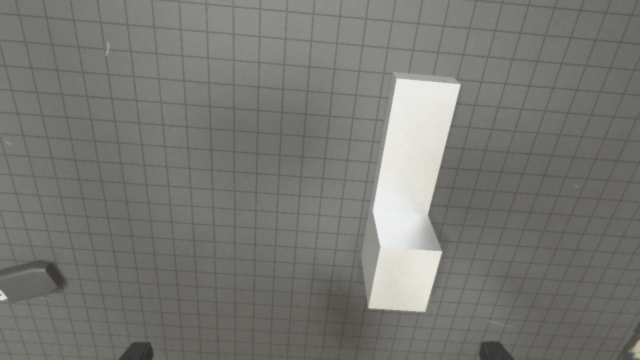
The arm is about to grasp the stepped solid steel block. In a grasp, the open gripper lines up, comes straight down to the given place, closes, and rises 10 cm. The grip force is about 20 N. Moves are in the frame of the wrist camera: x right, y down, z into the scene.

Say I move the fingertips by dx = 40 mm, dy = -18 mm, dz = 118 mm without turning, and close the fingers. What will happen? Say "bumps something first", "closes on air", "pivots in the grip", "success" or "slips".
success

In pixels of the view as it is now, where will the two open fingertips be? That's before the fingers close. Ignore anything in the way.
(323, 221) and (475, 221)
